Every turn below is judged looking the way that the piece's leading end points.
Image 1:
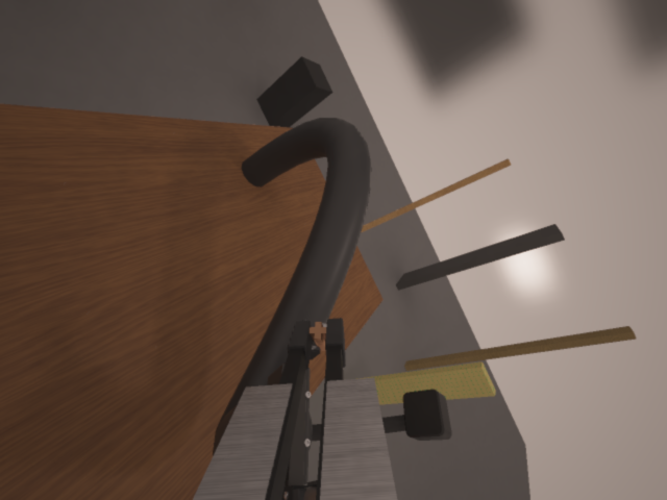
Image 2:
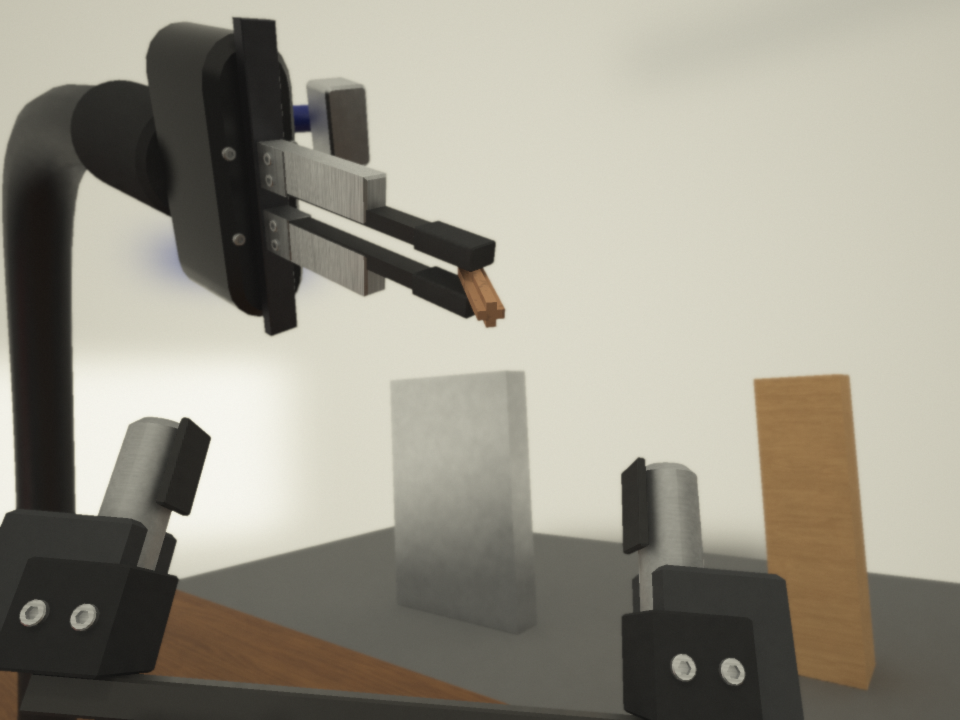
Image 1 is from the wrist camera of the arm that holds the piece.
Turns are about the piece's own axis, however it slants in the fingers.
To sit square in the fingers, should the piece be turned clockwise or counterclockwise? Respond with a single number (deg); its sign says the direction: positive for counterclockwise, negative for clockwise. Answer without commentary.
5
